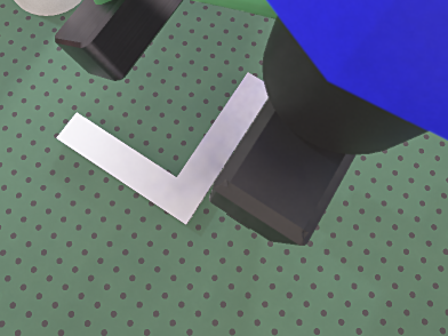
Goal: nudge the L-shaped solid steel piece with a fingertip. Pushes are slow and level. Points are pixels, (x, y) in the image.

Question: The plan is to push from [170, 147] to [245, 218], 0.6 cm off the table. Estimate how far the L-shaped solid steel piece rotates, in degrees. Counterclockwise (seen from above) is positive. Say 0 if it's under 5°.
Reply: 0
